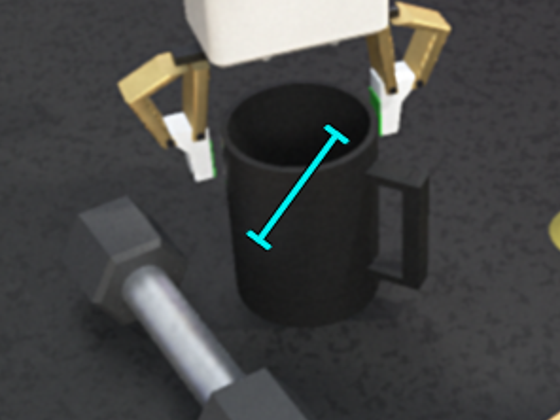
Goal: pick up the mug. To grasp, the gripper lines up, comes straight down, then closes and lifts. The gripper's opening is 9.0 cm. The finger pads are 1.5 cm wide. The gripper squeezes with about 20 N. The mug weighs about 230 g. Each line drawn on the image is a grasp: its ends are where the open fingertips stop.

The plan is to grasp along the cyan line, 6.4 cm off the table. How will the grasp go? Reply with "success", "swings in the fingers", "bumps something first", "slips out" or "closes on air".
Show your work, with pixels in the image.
Open fingertips: (259, 240) and (336, 134)
Way in: clear.
The fingers overlap it by 3.6 cm from their tips.
Width at the pads: 7.4 cm
Once gripped, the pads press on it head-on.
Weight: about 230 g
Center of mass: (315, 217), 0.8 cm horizontally from the middle of where it's gripped
The pads can hold that.
Answer: success
